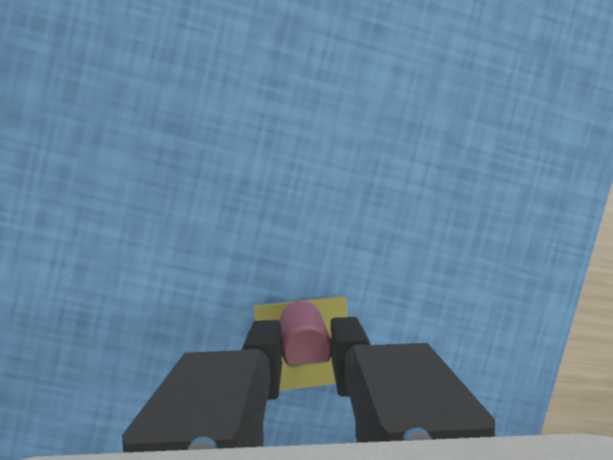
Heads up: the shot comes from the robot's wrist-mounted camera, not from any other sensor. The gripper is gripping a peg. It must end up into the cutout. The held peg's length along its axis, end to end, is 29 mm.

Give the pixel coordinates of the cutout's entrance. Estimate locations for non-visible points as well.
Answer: (305, 350)
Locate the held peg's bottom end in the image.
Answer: (300, 320)
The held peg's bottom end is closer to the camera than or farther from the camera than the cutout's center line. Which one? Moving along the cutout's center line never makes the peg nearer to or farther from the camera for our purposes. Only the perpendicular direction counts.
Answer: closer
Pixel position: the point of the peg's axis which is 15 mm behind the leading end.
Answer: (303, 334)
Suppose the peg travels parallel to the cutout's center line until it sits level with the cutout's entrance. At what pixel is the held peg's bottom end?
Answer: (299, 317)
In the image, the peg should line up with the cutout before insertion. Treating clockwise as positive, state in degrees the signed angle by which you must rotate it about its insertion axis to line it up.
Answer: -3°
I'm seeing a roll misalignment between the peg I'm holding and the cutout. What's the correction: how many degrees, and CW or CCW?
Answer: 3° CCW
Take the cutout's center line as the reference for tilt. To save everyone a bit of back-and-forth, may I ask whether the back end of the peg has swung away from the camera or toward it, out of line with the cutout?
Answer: Away
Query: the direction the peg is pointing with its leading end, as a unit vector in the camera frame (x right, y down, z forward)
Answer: [-0.10, -0.14, 0.99]
